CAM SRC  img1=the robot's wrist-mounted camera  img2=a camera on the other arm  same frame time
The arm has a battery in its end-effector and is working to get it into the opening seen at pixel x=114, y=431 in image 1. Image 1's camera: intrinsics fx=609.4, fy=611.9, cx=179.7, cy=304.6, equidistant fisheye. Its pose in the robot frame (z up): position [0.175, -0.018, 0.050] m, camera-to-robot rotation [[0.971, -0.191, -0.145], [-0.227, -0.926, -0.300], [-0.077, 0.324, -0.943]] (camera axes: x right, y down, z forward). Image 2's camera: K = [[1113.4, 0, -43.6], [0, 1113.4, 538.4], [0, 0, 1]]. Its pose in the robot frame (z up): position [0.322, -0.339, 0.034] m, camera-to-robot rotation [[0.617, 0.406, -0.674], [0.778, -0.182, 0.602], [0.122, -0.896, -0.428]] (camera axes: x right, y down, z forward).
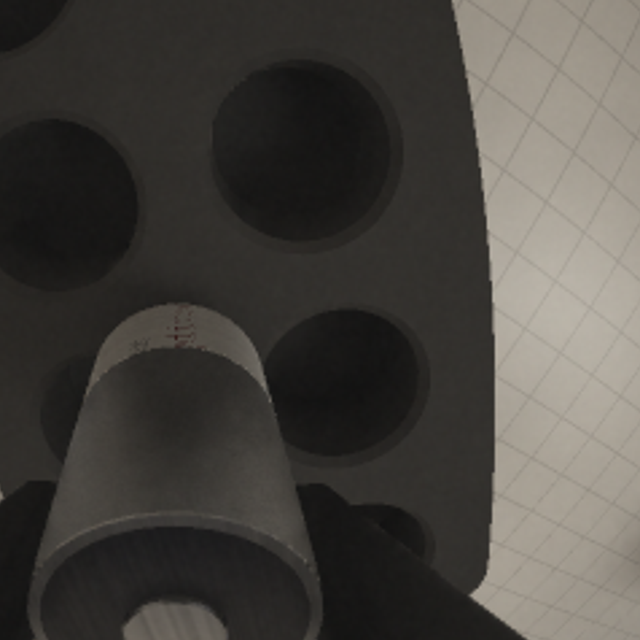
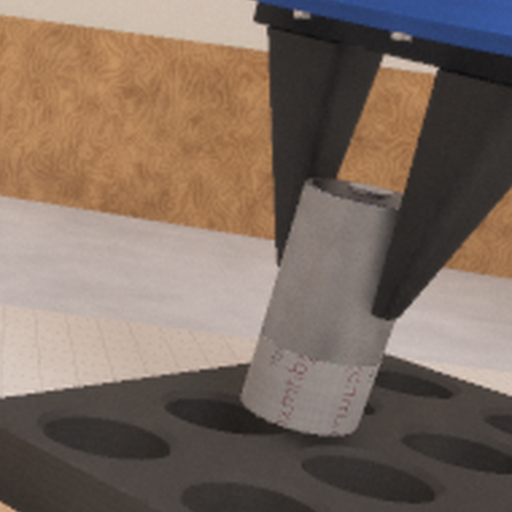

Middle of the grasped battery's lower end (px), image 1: [177, 383]
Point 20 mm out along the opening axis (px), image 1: [96, 485]
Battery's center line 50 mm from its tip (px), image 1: [175, 562]
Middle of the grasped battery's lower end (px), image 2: [298, 411]
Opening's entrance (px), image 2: [224, 411]
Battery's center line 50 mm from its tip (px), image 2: [356, 236]
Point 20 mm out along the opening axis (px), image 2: [240, 344]
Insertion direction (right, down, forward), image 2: [-0.12, 0.90, 0.43]
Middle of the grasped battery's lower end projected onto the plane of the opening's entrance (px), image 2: [294, 426]
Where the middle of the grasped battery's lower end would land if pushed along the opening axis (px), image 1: [179, 373]

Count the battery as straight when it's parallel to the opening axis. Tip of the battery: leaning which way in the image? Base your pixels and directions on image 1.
Left

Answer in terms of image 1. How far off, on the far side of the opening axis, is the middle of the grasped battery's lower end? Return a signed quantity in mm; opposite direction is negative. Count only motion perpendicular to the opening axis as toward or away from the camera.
-17

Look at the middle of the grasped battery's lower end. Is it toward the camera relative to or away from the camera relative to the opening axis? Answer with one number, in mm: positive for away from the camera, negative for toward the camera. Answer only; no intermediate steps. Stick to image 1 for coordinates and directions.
-17

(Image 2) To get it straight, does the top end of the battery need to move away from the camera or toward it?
Away

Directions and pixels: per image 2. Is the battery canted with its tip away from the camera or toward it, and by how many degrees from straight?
Tip away from the camera, 3°

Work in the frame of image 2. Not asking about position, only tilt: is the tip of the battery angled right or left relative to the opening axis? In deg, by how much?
Left, 3°

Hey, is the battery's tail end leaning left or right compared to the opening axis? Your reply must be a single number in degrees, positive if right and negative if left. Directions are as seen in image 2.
3
